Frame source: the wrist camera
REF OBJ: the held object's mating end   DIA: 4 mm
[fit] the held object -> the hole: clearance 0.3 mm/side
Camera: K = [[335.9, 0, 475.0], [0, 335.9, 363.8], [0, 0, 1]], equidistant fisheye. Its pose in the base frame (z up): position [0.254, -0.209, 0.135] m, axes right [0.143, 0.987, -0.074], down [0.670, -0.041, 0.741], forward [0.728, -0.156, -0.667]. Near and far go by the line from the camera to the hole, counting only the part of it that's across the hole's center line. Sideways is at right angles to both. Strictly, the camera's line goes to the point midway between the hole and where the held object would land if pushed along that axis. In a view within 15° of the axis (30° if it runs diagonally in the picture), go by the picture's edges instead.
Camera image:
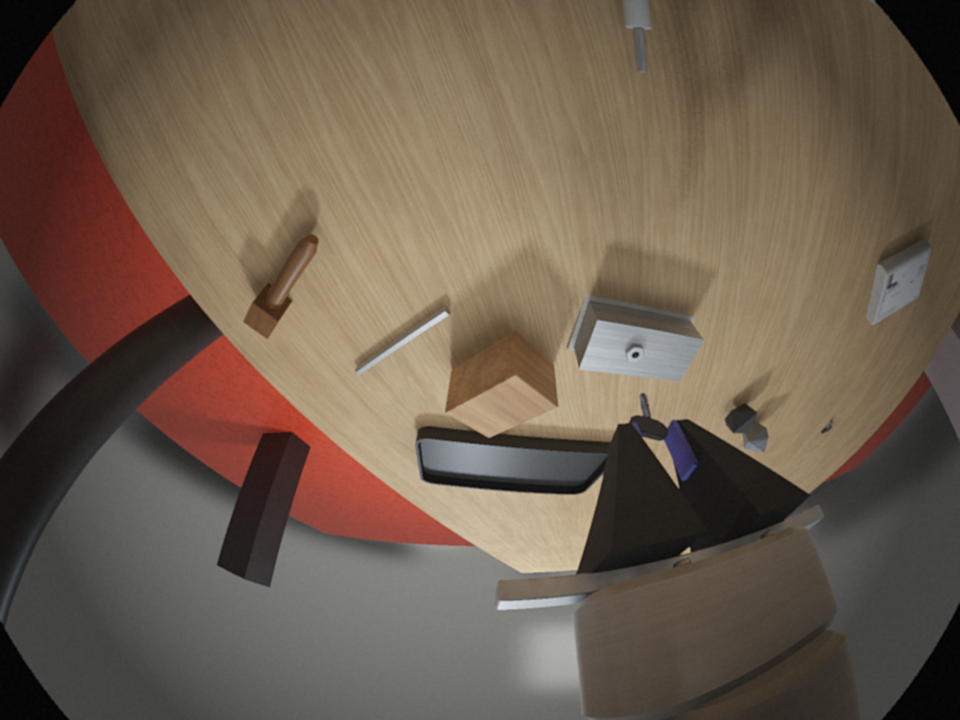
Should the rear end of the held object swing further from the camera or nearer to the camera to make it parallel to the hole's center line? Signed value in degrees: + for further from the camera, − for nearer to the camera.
+22

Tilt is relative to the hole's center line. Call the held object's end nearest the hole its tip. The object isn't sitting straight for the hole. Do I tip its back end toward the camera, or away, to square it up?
Away

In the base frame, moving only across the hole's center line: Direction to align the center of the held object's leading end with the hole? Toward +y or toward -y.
+y

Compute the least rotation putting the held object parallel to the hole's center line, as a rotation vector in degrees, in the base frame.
[-14, 17, -2]

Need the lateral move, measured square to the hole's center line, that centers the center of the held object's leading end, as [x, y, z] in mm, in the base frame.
[-7.3, 1.0, -0.9]

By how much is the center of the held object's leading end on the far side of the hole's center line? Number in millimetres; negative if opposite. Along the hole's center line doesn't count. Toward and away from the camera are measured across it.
+6

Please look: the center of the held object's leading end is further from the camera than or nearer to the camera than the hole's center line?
further

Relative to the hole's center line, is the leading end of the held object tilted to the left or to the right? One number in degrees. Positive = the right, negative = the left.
+5

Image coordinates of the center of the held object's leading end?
x=643, y=396

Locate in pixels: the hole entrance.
x=635, y=355

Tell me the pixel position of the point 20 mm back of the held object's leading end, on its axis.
x=647, y=419

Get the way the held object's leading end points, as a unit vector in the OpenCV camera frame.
[0.34, -0.40, 0.85]

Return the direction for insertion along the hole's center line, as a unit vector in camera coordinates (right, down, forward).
[0.06, -0.65, 0.75]

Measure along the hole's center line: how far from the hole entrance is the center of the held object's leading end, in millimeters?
21 mm

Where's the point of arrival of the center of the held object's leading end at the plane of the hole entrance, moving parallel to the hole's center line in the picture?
x=631, y=366
